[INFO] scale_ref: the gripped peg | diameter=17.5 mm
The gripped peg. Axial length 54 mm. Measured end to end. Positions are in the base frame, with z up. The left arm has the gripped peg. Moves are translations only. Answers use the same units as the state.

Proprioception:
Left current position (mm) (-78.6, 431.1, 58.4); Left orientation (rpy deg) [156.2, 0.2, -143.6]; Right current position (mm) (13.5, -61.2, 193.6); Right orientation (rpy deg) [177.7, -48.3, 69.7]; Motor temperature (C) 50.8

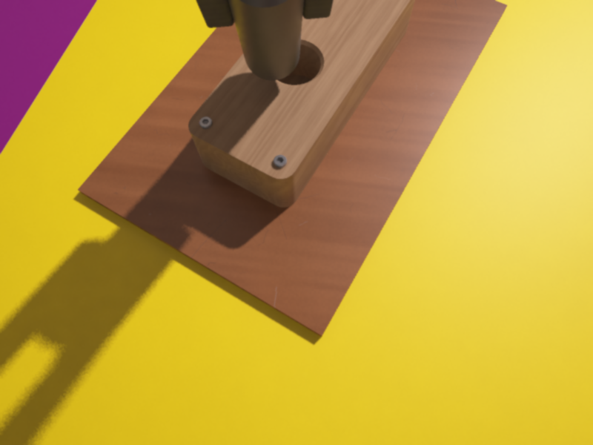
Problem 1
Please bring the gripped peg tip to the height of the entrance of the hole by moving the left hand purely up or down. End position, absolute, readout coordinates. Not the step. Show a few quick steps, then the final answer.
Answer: Now at (-78.6, 431.1, 58.4)
Move by (0.0, 0.0, -7.4)
x: -78.6 + 0.0 = -78.6
y: 431.1 + 0.0 = 431.1
z: 58.4 - 7.4 = 51.0
So: (-78.6, 431.1, 51.0)

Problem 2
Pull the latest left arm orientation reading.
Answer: [156.2, 0.2, -143.6]
